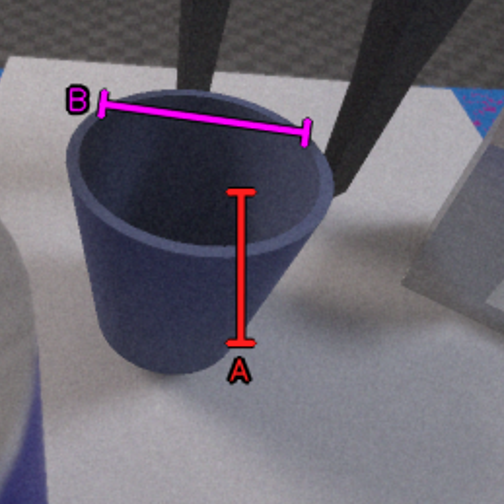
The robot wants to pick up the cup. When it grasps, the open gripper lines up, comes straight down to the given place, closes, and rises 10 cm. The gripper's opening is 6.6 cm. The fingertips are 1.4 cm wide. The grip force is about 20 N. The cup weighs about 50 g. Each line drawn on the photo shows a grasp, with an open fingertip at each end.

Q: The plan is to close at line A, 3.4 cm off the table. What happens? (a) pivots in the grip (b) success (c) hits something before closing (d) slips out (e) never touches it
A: c
